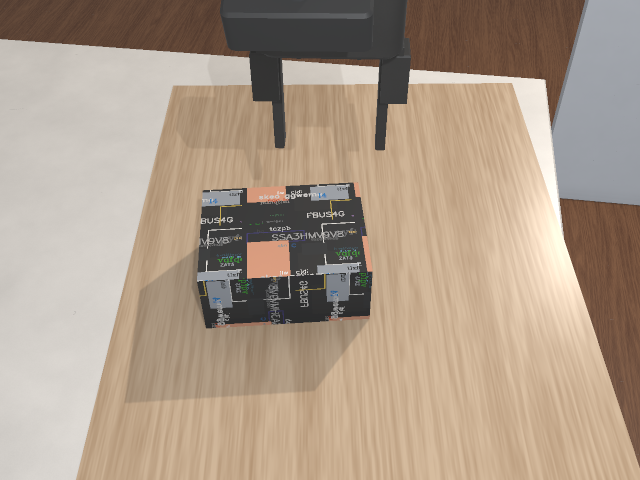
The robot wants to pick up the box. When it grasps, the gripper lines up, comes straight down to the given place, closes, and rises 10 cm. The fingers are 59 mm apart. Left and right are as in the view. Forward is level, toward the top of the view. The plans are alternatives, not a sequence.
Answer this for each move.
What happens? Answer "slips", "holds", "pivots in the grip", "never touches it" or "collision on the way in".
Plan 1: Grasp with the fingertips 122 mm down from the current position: collision on the way in
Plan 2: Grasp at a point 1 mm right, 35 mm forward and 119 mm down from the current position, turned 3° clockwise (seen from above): collision on the way in
